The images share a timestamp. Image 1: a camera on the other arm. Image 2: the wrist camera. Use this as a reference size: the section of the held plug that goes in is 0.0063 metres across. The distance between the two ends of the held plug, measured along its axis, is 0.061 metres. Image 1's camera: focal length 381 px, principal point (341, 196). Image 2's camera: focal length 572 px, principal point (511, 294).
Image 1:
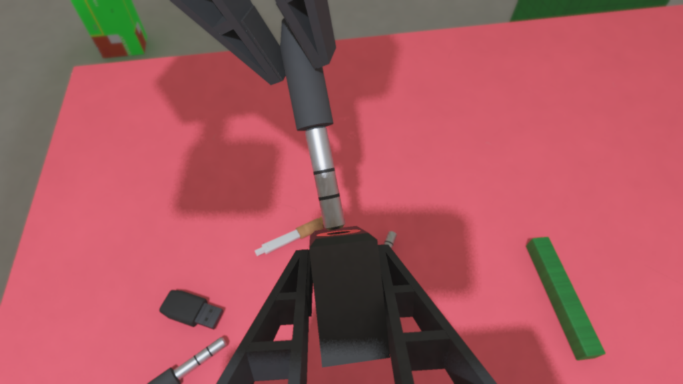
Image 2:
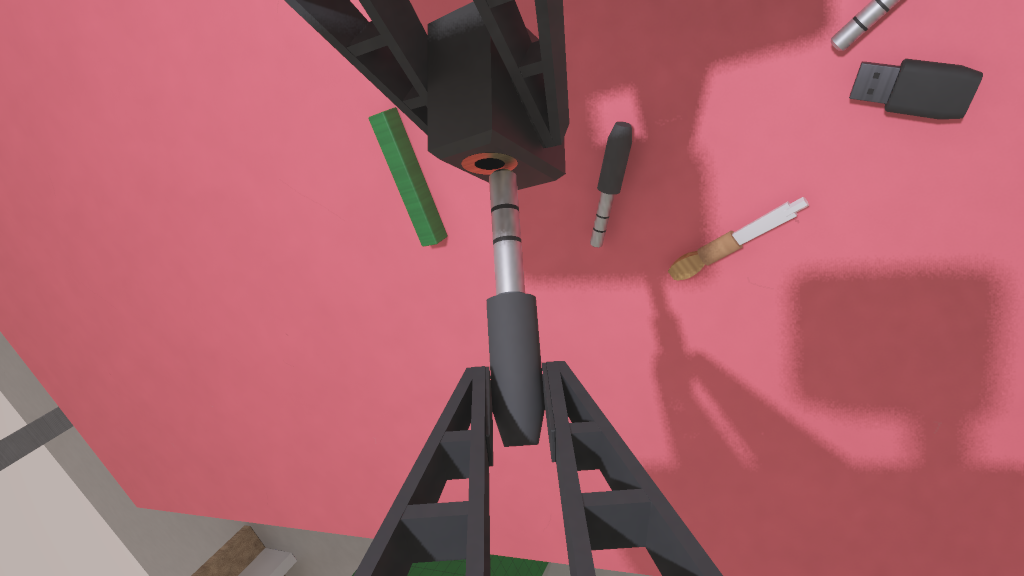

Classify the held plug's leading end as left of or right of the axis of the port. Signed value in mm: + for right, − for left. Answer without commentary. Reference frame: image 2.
2.9
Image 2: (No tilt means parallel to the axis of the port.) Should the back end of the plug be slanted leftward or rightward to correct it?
It should be slanted leftward.
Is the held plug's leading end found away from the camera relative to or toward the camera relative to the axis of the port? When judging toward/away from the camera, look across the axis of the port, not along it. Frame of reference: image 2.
Away
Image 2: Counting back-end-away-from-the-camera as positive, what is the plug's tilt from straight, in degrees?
-5.7 degrees
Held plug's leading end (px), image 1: (335, 228)
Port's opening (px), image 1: (338, 233)
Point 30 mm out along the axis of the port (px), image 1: (327, 127)
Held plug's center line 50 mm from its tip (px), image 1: (301, 57)
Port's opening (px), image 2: (489, 163)
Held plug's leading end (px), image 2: (502, 173)
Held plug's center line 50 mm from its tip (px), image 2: (517, 392)
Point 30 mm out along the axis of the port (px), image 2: (492, 295)
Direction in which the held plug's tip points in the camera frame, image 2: [-0.07, -0.96, 0.26]
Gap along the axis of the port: 1.0 mm
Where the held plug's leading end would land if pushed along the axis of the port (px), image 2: (502, 169)
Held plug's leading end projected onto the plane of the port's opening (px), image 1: (335, 231)
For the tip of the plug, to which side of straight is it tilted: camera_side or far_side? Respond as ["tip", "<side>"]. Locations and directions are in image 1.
["tip", "far_side"]
